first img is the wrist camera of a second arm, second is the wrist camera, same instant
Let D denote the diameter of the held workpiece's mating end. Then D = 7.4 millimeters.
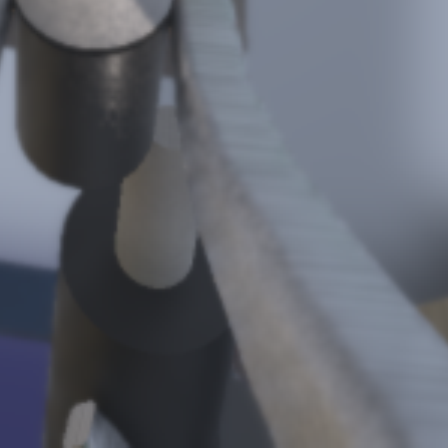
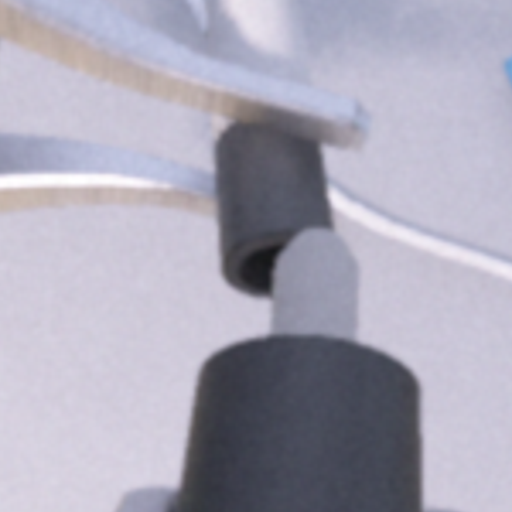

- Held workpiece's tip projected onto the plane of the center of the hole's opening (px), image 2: (316, 222)
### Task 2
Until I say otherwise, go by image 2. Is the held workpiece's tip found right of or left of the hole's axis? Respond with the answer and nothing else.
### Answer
Right
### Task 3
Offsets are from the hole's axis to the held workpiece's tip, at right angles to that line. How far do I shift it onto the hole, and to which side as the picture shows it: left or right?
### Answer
3.9 mm to the left
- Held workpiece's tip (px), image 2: (319, 244)
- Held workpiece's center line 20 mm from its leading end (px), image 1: (148, 287)
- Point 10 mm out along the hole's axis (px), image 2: (290, 358)
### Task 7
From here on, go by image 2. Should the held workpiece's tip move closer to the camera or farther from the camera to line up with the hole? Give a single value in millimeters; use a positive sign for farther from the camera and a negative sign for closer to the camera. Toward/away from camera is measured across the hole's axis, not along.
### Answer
6.8
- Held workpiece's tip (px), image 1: (171, 126)
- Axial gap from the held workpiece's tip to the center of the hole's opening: 2.5 mm
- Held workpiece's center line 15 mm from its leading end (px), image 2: (308, 394)
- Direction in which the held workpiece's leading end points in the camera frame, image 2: [0.07, -0.82, 0.57]
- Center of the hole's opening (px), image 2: (280, 269)
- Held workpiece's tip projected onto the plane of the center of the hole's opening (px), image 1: (174, 108)
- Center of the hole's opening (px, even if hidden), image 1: (85, 120)
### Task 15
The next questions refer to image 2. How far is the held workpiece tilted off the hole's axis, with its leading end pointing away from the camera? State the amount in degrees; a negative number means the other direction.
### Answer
2
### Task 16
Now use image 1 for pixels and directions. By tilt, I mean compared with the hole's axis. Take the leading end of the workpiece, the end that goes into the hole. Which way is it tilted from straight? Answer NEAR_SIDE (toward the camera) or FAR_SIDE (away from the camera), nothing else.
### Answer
FAR_SIDE
